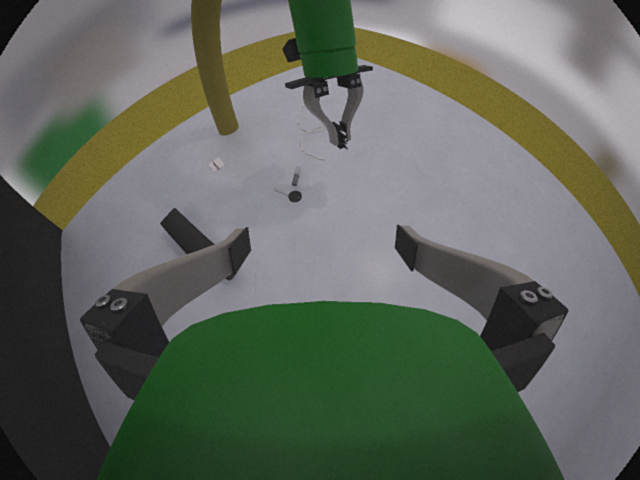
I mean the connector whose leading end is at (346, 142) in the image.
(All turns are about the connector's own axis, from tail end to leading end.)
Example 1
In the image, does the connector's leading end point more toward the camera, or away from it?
Toward
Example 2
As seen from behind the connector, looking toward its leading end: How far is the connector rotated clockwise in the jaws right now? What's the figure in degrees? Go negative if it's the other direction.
7
